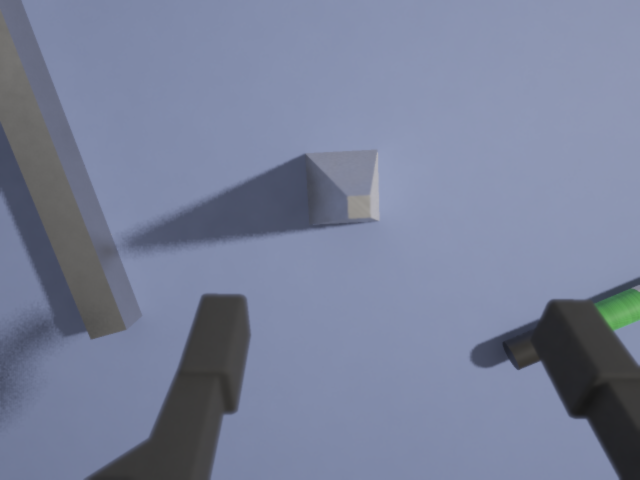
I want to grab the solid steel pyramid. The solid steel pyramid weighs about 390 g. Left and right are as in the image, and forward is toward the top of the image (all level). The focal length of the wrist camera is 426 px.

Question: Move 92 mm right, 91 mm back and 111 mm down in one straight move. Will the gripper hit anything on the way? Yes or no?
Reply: No

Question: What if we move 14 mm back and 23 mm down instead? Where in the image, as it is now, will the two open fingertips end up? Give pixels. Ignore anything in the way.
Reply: [265, 333] and [486, 336]

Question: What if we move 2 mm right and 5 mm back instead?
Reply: [257, 337] and [543, 341]
